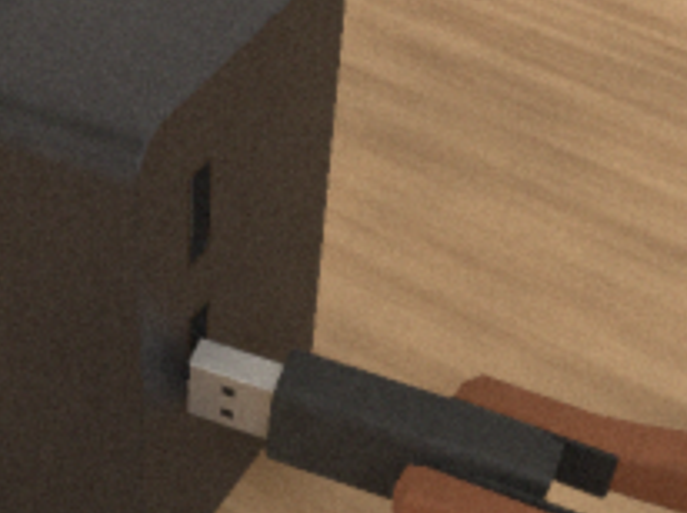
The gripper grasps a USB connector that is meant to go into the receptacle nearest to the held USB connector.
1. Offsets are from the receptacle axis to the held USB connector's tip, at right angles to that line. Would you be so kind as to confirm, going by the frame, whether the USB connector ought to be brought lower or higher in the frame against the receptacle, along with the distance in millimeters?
Higher, 3.5 mm

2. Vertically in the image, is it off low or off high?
Low

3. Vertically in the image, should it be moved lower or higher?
Higher

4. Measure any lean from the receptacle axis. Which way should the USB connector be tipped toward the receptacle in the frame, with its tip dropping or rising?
rising

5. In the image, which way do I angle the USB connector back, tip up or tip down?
Tip up

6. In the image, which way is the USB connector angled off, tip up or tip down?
Tip down

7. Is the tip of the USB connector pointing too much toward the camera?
Yes

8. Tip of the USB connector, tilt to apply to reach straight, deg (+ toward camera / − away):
-10°

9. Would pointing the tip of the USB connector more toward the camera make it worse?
Yes
